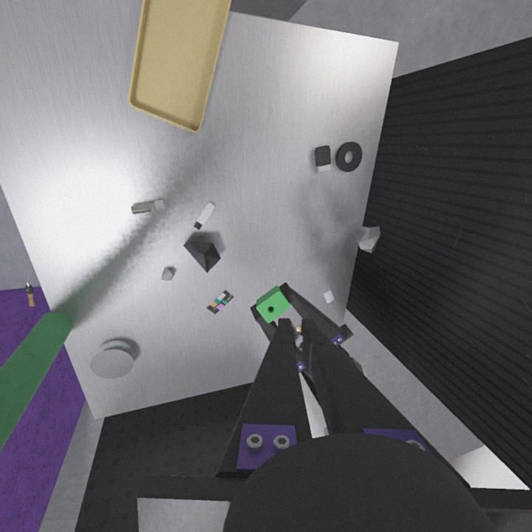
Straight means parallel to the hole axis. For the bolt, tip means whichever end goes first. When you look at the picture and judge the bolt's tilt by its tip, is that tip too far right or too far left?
The tip is too far left.
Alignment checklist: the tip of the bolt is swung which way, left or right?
left
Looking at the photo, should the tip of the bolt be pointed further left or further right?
It should be pointed further right.
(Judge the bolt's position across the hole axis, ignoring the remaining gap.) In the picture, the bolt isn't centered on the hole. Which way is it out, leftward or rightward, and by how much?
Rightward, 11.6 mm
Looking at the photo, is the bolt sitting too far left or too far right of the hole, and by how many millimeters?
Too far right, 11.6 mm
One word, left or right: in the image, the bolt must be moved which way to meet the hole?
left
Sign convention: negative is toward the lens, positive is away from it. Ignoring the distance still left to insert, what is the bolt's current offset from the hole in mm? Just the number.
3.7
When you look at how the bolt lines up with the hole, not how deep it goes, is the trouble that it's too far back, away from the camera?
Yes
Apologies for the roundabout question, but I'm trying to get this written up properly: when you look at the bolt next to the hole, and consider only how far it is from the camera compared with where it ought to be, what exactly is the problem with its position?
It's too far from the camera
